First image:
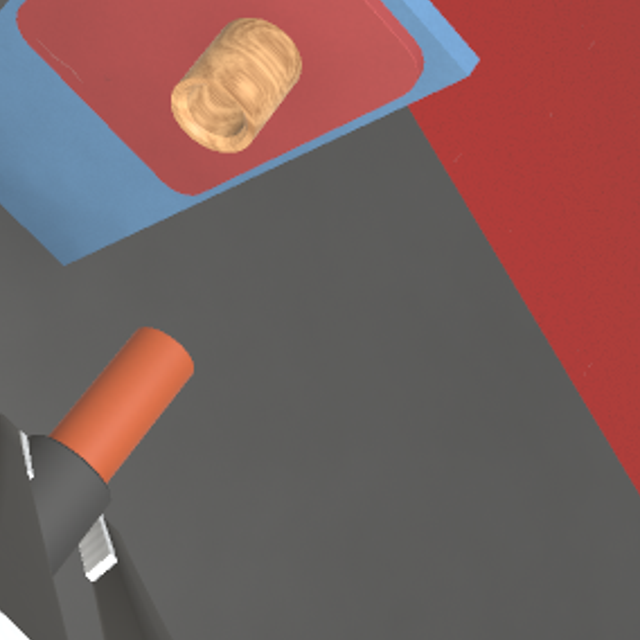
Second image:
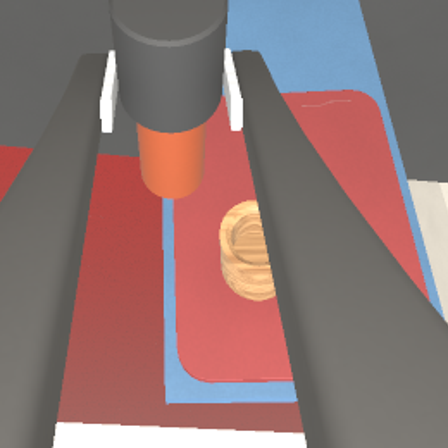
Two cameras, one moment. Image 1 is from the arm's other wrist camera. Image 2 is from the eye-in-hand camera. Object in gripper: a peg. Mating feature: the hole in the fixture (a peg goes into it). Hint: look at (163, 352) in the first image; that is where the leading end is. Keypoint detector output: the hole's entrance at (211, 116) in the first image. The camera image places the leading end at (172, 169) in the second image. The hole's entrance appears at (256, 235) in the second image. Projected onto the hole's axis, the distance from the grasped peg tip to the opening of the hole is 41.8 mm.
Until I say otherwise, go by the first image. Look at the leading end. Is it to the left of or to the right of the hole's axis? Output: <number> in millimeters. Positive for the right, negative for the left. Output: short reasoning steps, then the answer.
Leading end at (163, 352), hole at (211, 116)
Gap along the axis ≈ 41.8 mm
Pushed straight in, it lands at (294, 170)
Its miss has a component of 98.6 px to the right
Scale that way ≈ 5.94 px/mm
Offset = 98.6 / 5.94 = 16.6 mm
=> 16.6

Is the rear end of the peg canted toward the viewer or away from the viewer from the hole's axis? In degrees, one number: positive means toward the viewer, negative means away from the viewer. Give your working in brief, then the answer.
If it were straight, the peg would be seen about 64° from end-on
It's seen about 63° from end-on
Its rear end leans 64 - 63 = 1° toward the viewer, so its leading end points away from the viewer
=> 1

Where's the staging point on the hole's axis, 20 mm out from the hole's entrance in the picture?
(149, 195)

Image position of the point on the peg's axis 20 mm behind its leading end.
(86, 448)

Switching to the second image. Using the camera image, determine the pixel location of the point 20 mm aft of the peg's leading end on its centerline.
(170, 104)

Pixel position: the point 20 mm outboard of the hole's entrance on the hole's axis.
(258, 192)

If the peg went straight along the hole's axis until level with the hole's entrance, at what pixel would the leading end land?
(185, 264)
